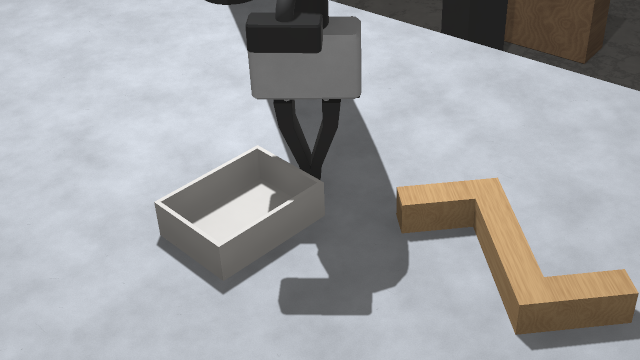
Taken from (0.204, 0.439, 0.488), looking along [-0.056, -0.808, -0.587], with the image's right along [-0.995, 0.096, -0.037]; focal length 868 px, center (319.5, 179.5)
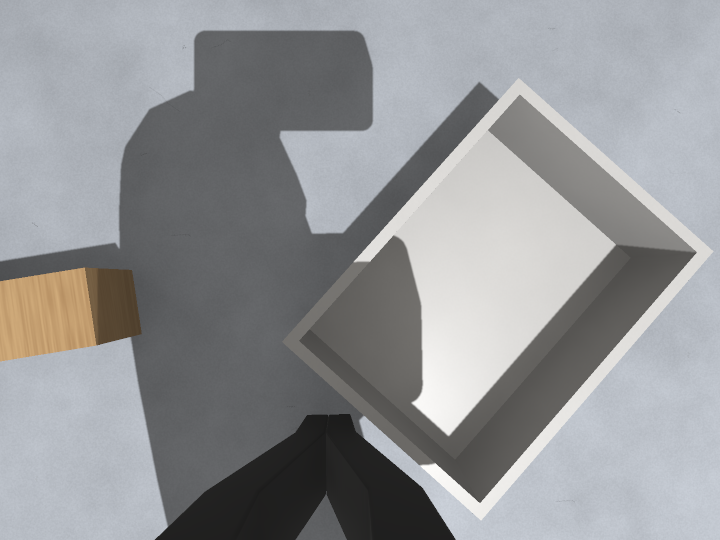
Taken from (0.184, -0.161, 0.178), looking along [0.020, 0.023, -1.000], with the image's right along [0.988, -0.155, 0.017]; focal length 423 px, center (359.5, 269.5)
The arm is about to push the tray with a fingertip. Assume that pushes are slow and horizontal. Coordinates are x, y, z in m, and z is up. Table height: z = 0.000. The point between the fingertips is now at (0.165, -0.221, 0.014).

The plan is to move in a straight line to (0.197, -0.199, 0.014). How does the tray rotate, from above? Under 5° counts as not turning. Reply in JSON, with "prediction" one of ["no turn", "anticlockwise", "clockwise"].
{"prediction": "no turn"}

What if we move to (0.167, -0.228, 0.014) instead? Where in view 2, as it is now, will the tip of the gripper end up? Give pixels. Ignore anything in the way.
(335, 461)
